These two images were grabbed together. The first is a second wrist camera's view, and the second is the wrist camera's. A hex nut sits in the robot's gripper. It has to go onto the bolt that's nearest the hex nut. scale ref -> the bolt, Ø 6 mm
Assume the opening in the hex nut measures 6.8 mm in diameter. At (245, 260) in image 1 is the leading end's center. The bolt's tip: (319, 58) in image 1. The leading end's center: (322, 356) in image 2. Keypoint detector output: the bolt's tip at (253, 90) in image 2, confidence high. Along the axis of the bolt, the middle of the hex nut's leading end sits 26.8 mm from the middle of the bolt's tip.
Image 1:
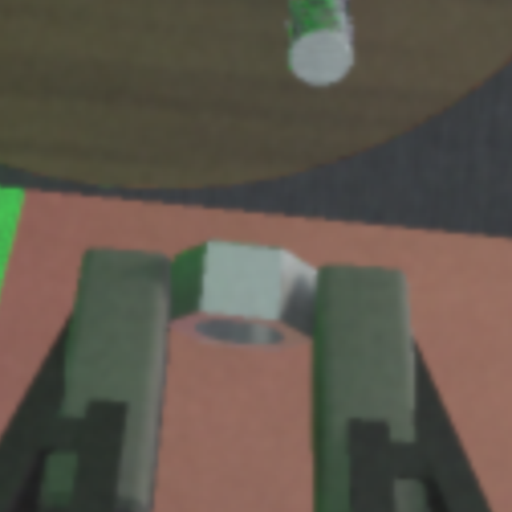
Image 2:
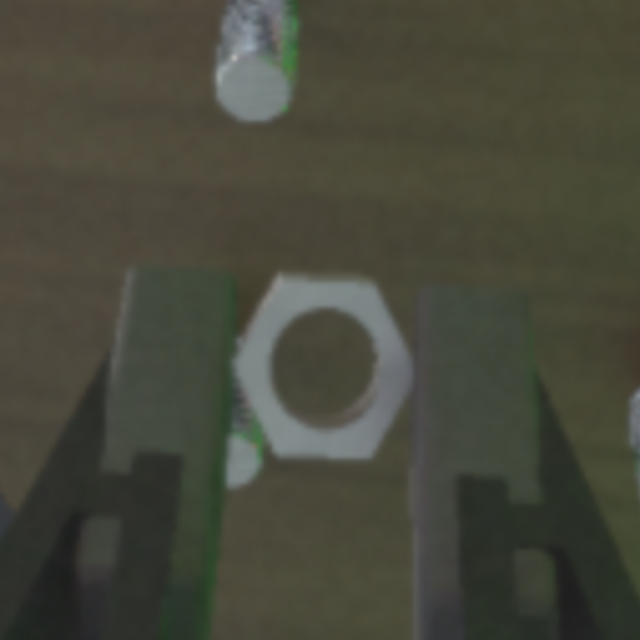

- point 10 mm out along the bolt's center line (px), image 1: (321, 126)
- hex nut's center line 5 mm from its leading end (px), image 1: (239, 331)
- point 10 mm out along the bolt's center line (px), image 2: (244, 176)
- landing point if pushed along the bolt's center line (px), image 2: (334, 94)
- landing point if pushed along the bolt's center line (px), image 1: (254, 55)

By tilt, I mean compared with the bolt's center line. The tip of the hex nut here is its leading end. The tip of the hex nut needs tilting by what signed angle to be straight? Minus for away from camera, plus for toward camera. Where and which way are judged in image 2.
+35°

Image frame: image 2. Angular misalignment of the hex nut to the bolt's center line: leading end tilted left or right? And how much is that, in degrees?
1° left

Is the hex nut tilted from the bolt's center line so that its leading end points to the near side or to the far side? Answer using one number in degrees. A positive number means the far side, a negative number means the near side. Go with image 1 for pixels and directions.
-35

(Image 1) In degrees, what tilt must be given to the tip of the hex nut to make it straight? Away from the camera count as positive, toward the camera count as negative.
+35°
